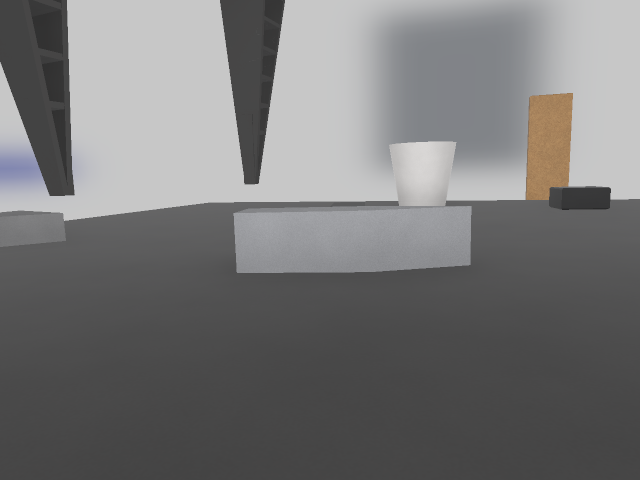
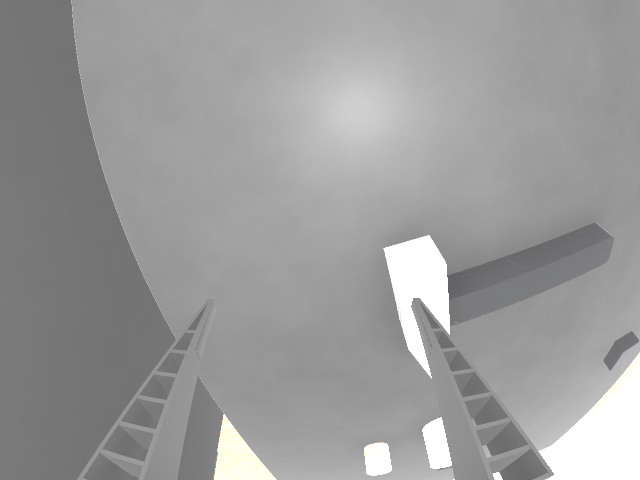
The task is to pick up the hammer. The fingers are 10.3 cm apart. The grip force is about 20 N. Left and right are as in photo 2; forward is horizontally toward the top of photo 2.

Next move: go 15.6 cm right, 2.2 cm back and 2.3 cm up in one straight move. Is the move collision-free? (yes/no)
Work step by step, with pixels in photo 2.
Path of the gripper's tip: (313, 305) to (559, 336)
Height above the table: 4.5 cm to 6.8 cm
Nothing is in the way.
Answer: yes
